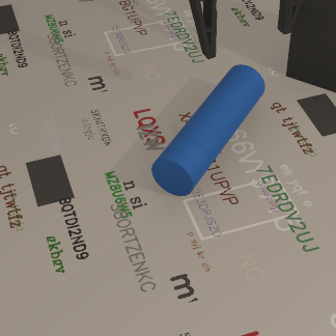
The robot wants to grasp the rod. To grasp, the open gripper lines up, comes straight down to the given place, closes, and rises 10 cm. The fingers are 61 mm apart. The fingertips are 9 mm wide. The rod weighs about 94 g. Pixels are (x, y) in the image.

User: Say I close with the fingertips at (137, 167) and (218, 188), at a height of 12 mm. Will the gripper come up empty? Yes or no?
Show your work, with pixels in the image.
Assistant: Way in: clear.
The fingers overlap it by 21 mm from their tips.
Width at the pads: 33 mm
Once gripped, the pads press on it head-on.
Weight: about 94 g
Center of mass: (211, 126), 57 mm horizontally from the middle of where it's gripped
The pads can hold that.
Answer: No
